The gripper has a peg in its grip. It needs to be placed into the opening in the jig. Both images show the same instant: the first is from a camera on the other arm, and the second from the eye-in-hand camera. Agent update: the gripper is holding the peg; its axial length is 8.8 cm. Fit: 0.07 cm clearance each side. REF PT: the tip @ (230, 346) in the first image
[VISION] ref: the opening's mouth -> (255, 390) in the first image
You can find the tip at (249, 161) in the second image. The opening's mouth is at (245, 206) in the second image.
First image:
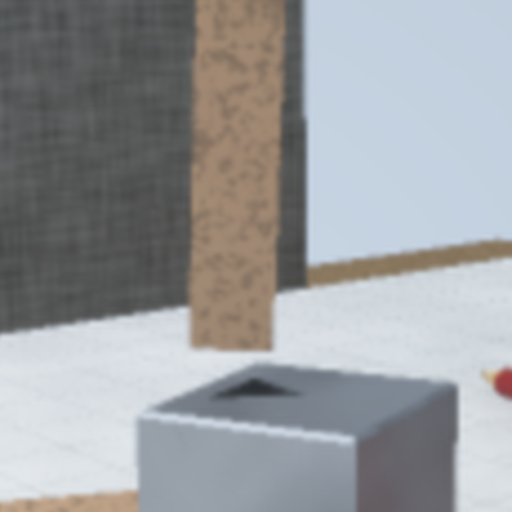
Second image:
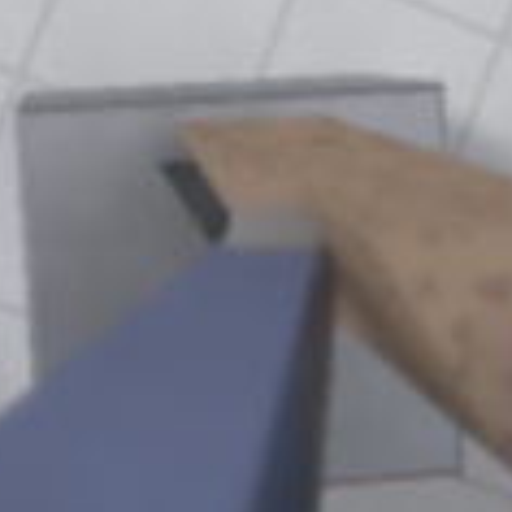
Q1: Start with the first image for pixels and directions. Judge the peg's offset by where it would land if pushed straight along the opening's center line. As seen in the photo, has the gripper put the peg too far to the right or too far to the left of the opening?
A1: It has put it too far to the left.
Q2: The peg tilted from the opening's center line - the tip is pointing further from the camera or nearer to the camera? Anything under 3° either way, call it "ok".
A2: ok
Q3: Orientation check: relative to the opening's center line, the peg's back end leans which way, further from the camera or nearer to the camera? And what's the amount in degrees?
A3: 1.5° further
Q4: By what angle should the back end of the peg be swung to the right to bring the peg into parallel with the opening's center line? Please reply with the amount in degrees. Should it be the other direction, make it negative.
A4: -2.4
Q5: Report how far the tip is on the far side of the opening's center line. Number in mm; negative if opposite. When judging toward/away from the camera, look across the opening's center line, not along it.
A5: +2
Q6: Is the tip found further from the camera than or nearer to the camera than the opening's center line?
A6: Further
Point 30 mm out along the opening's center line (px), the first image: (253, 207)
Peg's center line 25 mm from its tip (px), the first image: (234, 193)
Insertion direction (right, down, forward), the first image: [0.03, 0.96, 0.26]
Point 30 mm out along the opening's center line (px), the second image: (281, 237)
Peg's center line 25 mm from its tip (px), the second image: (295, 187)
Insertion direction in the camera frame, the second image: [-0.18, -0.04, 0.98]
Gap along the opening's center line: 7 mm
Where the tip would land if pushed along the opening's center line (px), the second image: (242, 157)
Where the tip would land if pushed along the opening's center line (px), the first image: (231, 387)
